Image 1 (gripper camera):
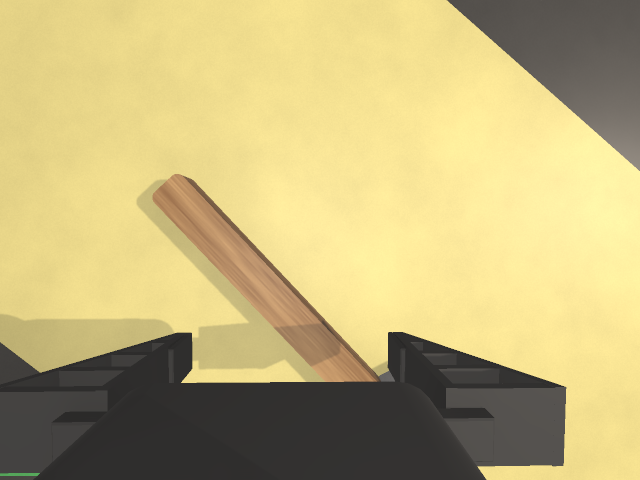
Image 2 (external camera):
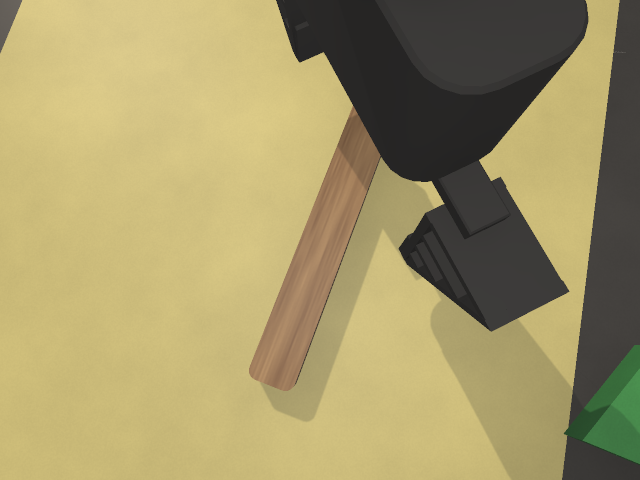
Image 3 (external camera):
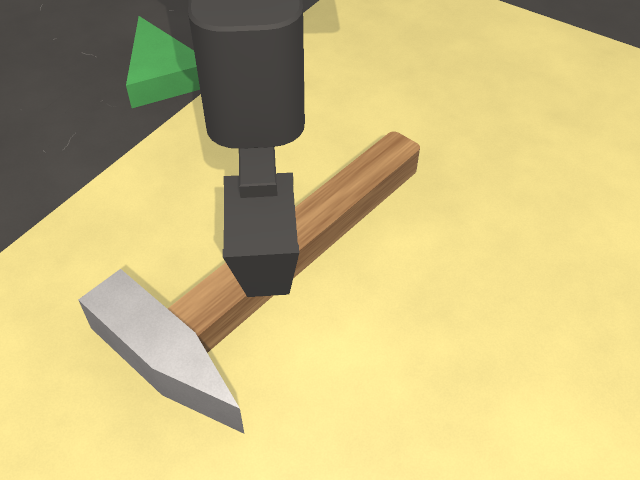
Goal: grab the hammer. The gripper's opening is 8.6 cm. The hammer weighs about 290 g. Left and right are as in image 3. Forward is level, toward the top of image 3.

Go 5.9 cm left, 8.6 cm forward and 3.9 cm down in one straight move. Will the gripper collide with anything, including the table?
Yes.
